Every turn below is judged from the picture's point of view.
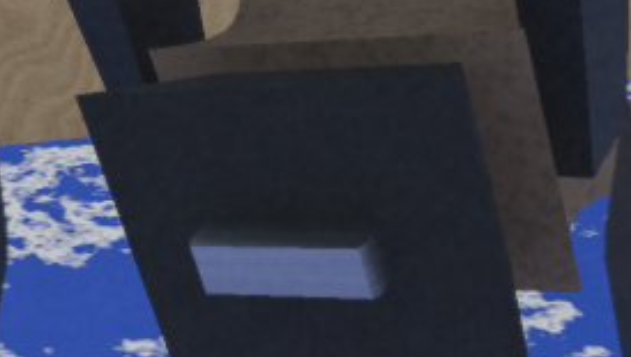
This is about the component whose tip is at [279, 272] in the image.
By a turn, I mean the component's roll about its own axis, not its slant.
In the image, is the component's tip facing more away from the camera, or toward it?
toward
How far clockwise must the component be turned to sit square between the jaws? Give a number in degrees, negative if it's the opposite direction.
5
